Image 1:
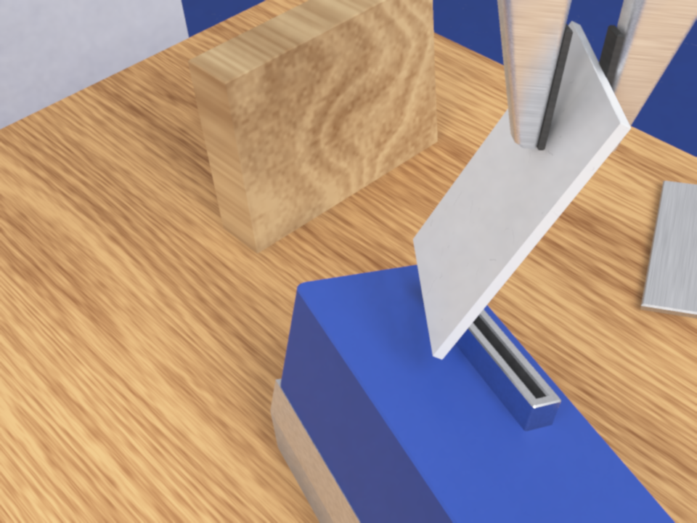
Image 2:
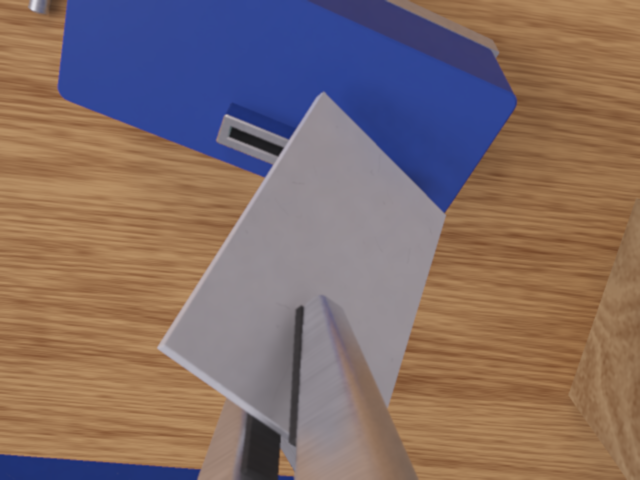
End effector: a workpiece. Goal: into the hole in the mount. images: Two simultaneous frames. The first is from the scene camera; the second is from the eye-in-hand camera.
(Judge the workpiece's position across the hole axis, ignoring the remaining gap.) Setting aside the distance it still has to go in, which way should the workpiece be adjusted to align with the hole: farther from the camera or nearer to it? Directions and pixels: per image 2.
Farther

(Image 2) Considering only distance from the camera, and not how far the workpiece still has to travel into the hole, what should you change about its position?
Move it farther from the camera

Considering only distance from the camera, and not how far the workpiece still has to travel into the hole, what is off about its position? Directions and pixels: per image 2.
It is too close to the camera

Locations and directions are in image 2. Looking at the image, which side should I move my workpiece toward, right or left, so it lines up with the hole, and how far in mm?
Left, 21.0 mm

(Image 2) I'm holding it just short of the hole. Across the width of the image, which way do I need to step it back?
To the left.

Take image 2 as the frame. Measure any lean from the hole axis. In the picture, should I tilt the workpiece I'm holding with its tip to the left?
Yes

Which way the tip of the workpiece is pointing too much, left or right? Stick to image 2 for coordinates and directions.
It points too much to the right.

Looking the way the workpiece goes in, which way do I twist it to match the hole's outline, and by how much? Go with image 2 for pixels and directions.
Counterclockwise, 21°

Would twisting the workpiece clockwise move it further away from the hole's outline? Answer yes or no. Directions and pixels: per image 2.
Yes

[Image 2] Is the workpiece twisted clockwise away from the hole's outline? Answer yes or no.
Yes

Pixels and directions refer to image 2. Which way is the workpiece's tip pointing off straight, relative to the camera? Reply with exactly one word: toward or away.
toward

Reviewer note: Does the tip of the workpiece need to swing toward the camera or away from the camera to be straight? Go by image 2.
The tip needs to swing 13° away from the camera.
